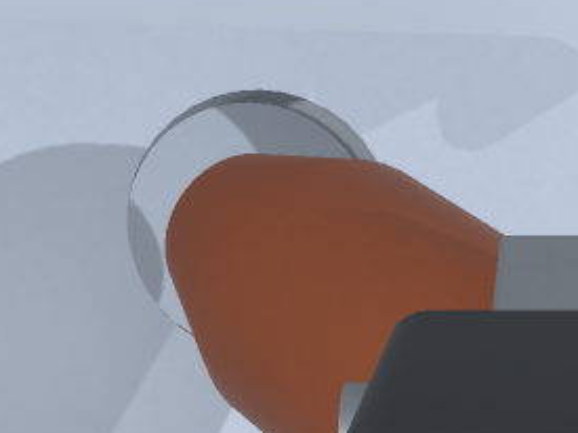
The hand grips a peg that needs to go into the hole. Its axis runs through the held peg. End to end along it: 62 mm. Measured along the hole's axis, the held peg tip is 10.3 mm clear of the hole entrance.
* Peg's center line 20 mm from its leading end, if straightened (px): (258, 228)
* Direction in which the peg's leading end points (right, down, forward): [-0.63, -0.46, 0.62]
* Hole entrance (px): (262, 224)
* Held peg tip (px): (240, 233)

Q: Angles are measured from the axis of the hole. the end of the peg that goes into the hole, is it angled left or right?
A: left

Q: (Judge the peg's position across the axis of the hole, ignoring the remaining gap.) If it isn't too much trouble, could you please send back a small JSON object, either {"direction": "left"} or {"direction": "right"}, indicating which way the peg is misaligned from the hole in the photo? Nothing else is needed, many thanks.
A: {"direction": "left"}

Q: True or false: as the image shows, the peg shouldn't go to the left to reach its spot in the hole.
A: True

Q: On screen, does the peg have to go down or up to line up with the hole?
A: Up
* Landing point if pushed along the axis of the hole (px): (233, 235)
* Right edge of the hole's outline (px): (394, 225)
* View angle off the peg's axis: 38 degrees

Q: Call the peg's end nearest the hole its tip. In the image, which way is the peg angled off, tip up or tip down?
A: Tip up

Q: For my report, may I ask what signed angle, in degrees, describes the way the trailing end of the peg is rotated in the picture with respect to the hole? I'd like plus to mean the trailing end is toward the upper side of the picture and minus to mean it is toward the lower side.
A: -22°
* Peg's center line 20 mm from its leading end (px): (379, 334)
